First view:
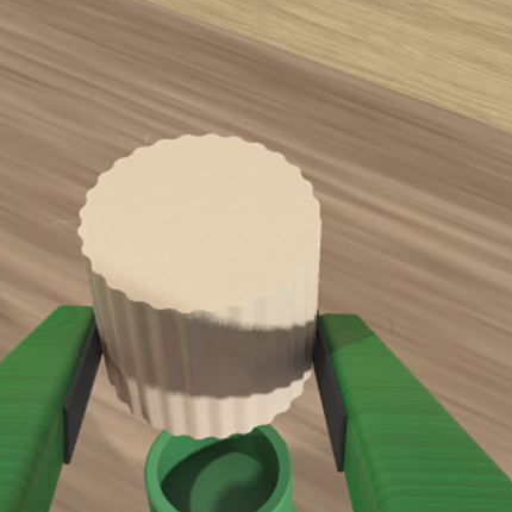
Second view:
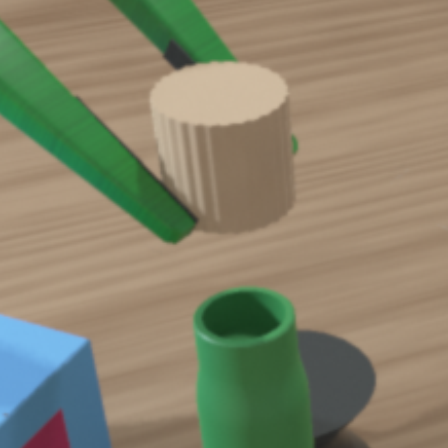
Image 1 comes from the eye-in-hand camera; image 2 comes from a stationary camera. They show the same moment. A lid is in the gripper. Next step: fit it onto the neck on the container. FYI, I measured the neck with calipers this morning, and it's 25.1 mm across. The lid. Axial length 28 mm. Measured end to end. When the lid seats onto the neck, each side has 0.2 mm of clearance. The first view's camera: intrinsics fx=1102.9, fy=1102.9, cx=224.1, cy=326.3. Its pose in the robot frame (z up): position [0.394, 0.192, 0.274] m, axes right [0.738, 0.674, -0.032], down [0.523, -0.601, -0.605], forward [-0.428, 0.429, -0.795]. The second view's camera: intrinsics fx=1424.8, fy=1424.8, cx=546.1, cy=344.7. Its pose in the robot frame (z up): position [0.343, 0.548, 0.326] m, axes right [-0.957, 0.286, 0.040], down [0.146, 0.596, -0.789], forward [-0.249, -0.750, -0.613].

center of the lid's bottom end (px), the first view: (209, 349)
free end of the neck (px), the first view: (218, 468)
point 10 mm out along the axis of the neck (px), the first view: (216, 437)
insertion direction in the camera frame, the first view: [0.03, 0.61, 0.80]
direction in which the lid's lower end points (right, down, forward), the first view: [0.03, 0.61, 0.79]
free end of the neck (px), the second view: (244, 314)
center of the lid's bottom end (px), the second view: (231, 199)
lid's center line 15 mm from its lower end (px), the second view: (225, 142)
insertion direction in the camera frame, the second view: [-0.04, 0.79, 0.61]
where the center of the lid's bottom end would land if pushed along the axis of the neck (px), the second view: (244, 314)
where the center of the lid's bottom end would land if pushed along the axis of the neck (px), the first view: (218, 468)
